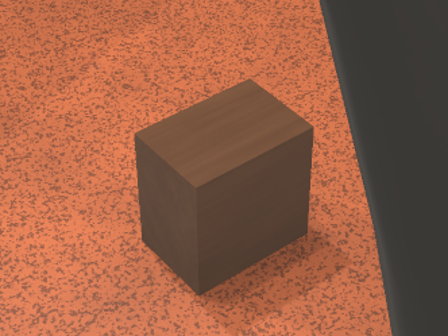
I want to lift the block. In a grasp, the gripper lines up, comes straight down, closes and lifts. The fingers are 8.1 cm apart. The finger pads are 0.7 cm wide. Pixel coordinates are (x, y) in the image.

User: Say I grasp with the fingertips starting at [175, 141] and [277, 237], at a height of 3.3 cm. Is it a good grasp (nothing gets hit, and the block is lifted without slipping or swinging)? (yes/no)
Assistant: yes
